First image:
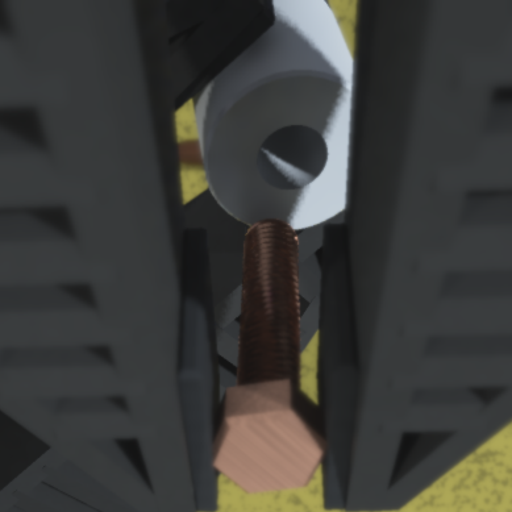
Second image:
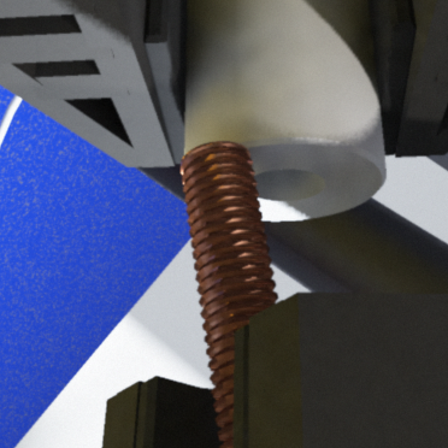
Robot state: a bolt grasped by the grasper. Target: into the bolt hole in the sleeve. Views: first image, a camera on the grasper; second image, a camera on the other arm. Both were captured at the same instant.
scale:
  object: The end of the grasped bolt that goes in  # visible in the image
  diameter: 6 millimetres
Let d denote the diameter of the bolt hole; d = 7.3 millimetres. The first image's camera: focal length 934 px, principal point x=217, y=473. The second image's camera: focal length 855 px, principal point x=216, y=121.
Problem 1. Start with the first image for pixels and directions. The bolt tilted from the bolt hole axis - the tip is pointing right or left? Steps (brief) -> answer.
Tip at x=271, y=240
30 mm back along its center line: x=267, y=433
If it were straight, that would be at x=319, y=445
The difference has a component of 45.5 px left
At about 11.46 px/mm, that's 45.5 / 11.46 = 4.0 mm
Its rear end leans asin(4.0 / 30) = 8° that way, so its tip points right
=> right

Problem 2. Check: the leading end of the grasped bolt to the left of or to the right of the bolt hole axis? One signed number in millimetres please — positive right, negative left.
-4.3

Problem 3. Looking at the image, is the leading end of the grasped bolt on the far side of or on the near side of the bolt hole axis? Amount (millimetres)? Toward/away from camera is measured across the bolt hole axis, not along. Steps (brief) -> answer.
The first image: tip at x=271, y=240, bolt hole at x=292, y=158
The second image: tip at x=215, y=158, bolt hole at x=284, y=186
Let g be the gap along the axis, d the offset away from the first image's camera, and s the offset to the right in the first image
s ≈ -4.3 mm
In the first image it looks 7.4 mm out along the axis: 0.54 g + 0.84 d + 0.03 s = 7.4
In the second image it looks -2.5 mm out along the axis: 0.92 g - 0.19 d + 0.35 s = -2.5
Solving: g = 0.7 mm, d = 8.5 mm
=> far side, 8.5 mm

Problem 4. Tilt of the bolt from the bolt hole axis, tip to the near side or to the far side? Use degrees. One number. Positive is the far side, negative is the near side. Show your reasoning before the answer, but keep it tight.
Tip at x=271, y=240
30 mm back along its center line: x=267, y=433
If it were straight, that would be at x=319, y=445
The difference has a component of 21.6 px to the near side
At about 7.52 px/mm, that's 21.6 / 7.52 = 2.9 mm
Its rear end leans asin(2.9 / 30) = 6° that way, so its tip points to the far side
=> +6

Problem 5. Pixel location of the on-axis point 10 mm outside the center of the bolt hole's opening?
x=308, y=215

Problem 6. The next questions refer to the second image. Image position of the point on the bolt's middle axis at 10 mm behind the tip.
x=234, y=271

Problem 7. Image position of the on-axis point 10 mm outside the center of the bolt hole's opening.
x=289, y=295

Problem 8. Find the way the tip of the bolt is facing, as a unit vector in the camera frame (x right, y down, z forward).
[-0.14, -0.84, 0.53]

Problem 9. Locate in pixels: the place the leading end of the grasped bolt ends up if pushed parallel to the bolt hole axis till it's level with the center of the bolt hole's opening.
x=215, y=150

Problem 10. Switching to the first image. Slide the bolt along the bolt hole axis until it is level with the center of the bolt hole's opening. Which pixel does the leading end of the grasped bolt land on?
x=270, y=237

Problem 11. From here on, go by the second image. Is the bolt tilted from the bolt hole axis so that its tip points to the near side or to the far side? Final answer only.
far side

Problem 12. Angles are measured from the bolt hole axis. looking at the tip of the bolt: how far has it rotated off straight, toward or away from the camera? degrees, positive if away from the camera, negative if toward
+5°
